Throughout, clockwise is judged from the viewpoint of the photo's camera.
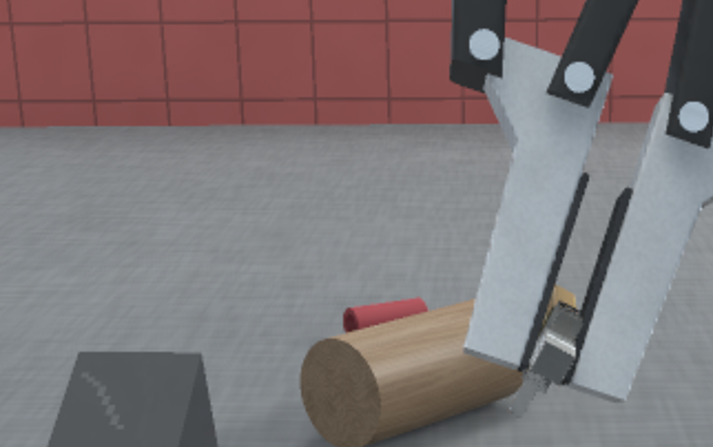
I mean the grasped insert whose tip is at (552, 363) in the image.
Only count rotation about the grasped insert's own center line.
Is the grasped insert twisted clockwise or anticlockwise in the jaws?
clockwise
